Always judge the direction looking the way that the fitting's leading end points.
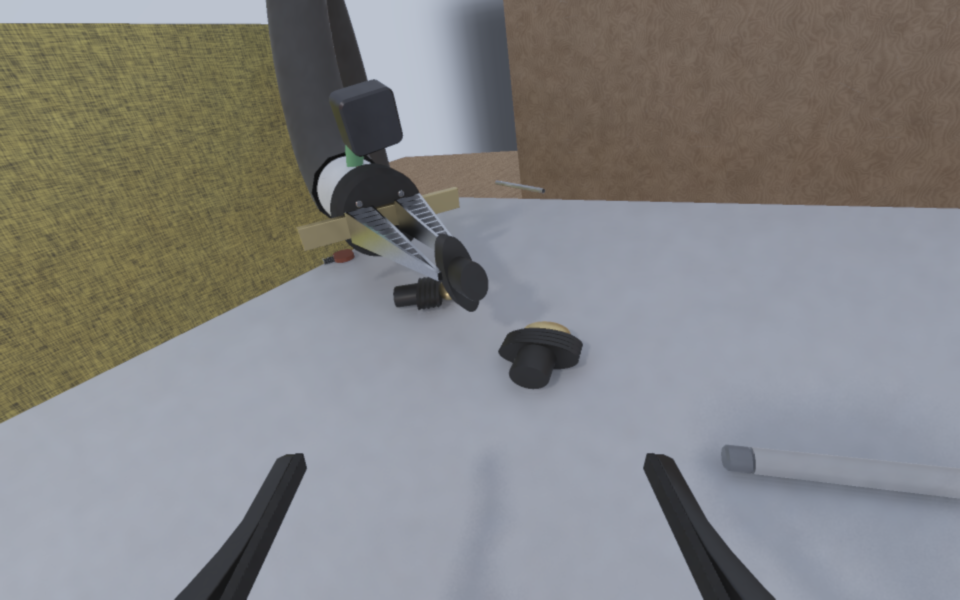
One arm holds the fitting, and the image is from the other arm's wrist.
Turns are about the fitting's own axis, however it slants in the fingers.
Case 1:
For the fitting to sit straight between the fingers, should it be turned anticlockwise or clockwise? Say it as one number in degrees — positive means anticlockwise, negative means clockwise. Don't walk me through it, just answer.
6
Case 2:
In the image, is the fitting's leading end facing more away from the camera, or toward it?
Toward
